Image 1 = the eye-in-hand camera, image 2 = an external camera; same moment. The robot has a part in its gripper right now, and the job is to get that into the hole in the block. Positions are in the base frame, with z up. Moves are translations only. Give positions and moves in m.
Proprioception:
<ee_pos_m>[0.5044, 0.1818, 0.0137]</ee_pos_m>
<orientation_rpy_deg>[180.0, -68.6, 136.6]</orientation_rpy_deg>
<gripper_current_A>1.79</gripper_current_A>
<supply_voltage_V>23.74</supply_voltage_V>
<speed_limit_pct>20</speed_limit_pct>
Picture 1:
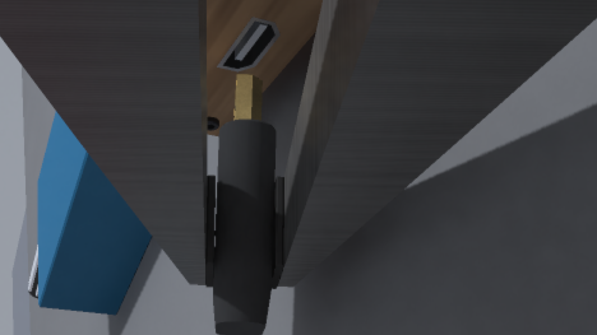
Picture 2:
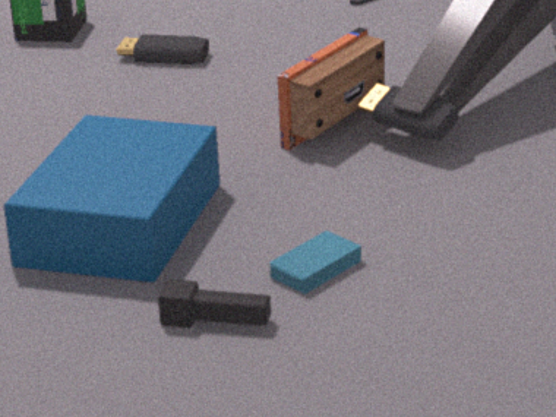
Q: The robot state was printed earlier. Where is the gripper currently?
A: [0.5044, 0.1818, 0.0137]
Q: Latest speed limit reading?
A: 20%
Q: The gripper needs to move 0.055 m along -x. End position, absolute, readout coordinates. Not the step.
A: [0.4494, 0.1818, 0.0137]
